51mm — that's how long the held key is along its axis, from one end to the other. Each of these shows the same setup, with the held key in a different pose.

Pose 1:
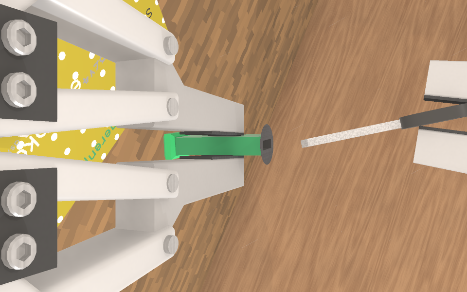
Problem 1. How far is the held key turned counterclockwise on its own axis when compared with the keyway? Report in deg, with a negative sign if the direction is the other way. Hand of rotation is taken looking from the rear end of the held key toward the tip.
-4
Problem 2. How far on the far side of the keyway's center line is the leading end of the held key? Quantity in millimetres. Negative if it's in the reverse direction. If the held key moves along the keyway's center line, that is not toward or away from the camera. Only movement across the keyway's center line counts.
1.5
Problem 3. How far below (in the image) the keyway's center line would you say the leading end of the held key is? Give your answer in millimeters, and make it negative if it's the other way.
0.0
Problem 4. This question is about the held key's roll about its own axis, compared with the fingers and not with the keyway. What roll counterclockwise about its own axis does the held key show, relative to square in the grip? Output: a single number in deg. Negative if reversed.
0
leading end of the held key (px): (302, 144)
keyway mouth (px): (267, 144)
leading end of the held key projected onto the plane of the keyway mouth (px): (268, 144)

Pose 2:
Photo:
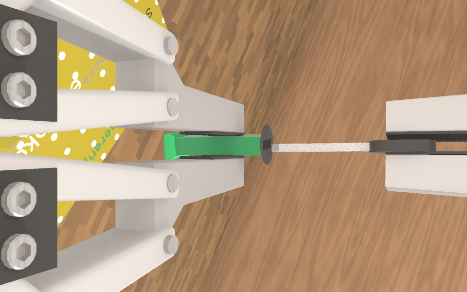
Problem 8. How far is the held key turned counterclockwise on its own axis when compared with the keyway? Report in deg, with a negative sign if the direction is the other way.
-8
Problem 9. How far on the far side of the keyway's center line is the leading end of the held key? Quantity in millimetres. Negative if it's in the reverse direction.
0.8
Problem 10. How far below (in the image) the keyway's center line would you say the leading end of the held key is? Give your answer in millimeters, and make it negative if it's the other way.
1.3
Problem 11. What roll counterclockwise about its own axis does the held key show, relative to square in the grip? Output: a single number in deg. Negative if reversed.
9
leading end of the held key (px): (272, 148)
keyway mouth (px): (267, 144)
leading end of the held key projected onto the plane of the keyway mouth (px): (267, 148)

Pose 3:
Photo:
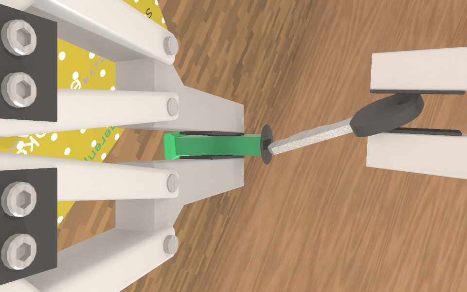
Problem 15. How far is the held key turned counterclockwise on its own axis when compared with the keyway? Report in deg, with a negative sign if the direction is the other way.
20
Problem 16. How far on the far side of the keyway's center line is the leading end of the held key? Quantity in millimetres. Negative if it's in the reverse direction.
0.9
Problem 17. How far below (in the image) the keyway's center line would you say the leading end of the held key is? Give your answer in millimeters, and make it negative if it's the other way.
1.5
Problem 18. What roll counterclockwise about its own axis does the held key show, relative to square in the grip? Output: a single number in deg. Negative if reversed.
22
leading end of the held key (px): (270, 148)
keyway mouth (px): (267, 144)
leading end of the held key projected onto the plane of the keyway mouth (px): (267, 148)

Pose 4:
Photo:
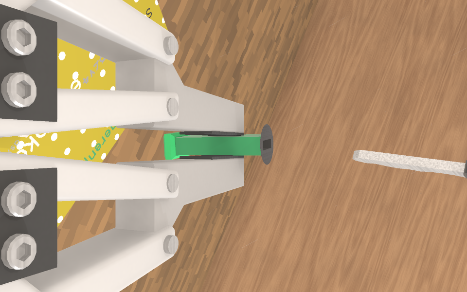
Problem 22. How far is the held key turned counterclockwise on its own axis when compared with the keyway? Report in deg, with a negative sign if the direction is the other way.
-20
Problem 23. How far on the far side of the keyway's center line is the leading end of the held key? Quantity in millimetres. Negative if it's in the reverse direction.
-3.7
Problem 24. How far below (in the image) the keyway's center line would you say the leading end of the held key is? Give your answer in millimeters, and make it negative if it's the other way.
3.7
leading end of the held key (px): (354, 155)
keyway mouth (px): (267, 144)
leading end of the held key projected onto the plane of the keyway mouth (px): (263, 155)

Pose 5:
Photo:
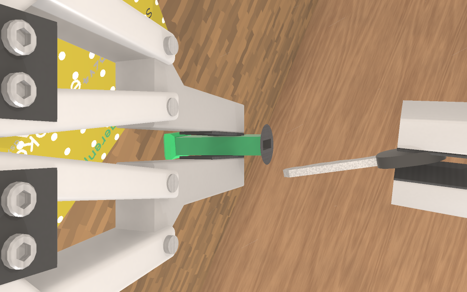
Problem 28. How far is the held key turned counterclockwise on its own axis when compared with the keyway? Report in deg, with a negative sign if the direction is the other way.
1
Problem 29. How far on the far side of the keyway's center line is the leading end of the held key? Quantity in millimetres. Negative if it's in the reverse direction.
5.4
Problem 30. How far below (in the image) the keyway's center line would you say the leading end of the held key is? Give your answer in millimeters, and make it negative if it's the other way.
9.8
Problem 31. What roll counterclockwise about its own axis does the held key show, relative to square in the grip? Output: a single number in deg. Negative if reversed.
-27
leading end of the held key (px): (284, 172)
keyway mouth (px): (267, 144)
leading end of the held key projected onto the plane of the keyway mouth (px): (271, 172)

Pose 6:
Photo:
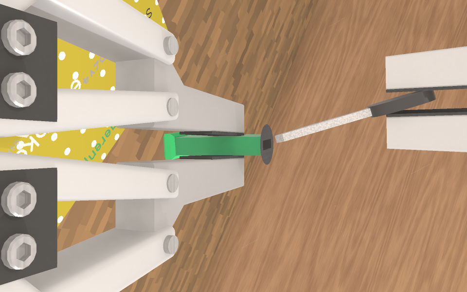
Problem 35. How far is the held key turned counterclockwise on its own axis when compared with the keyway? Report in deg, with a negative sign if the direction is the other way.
2
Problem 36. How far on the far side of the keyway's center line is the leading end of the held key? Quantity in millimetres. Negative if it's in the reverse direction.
-0.1
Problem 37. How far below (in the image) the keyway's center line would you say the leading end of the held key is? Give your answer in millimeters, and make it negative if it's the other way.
-1.7
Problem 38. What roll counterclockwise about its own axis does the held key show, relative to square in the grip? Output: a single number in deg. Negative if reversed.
-4
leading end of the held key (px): (276, 139)
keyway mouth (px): (267, 144)
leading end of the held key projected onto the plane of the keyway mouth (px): (266, 139)

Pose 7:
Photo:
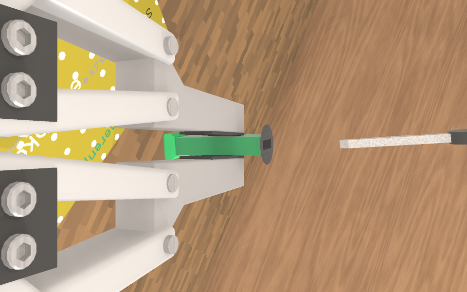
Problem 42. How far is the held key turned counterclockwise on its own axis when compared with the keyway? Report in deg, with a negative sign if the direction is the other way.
-1
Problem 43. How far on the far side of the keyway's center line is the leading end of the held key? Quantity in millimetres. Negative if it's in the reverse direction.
0.1
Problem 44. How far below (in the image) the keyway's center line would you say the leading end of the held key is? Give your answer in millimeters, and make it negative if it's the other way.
0.0
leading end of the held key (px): (340, 144)
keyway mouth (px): (267, 144)
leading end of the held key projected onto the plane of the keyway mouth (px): (267, 144)

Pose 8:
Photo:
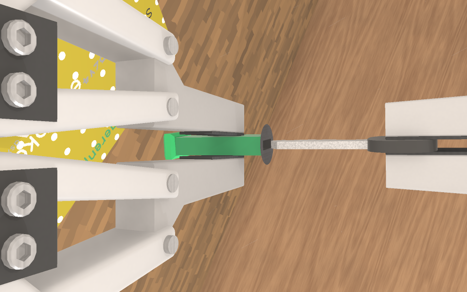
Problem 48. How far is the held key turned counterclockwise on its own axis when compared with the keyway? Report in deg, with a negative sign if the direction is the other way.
0
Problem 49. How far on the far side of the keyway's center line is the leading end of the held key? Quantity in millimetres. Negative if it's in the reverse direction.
0.0
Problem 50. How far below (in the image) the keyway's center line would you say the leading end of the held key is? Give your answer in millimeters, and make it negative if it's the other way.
0.0
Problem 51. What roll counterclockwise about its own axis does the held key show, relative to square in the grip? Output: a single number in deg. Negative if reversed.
0
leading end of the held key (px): (272, 144)
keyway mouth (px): (267, 144)
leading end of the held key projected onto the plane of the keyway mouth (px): (267, 144)
